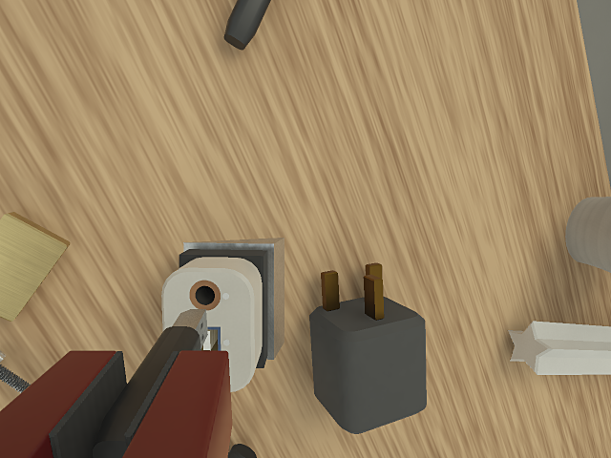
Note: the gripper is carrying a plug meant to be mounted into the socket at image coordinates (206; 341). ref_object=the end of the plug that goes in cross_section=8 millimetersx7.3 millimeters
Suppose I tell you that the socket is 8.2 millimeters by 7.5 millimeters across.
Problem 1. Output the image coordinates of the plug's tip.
(194, 321)
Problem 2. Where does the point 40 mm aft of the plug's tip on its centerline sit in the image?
(137, 422)
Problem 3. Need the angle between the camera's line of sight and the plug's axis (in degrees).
31°
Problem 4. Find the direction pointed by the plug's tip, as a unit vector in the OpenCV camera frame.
[0.00, -0.26, 0.97]
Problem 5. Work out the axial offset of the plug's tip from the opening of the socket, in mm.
10.7 mm
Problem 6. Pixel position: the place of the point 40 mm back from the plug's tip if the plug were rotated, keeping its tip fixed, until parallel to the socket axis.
(129, 397)
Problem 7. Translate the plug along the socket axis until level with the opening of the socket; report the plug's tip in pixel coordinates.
(204, 309)
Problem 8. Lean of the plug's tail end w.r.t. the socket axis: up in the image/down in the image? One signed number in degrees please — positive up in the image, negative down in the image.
-8
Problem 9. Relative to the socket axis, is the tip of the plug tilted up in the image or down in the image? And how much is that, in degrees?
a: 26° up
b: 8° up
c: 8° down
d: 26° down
b
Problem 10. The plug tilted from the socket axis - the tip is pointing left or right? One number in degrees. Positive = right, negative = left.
-2
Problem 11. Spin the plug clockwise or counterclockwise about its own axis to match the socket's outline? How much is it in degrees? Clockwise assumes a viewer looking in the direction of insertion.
0°
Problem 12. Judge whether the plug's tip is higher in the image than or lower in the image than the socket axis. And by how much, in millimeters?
higher, 10.6 mm
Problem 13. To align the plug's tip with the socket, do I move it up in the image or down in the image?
down
